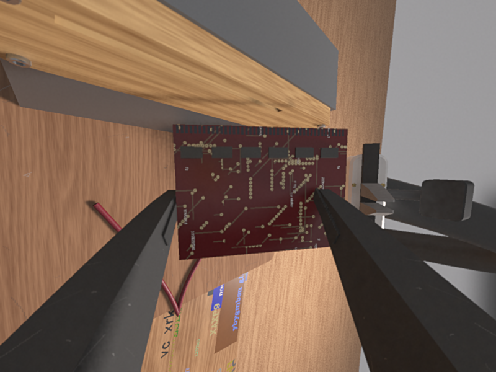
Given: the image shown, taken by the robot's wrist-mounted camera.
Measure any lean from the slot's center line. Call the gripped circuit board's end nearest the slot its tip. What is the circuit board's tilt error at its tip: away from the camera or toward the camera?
The tip is off by 2° toward the camera.
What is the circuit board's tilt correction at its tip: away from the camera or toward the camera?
The tip needs 2° away from the camera.
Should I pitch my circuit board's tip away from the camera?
Yes.
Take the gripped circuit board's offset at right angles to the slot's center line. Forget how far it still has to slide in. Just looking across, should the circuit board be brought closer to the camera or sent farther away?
closer
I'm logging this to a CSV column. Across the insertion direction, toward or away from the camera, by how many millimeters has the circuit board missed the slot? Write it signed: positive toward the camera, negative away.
-19.3
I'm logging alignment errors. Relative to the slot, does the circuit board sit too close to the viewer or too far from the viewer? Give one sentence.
It sits too far from the viewer.
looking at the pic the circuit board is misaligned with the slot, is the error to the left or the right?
to the right
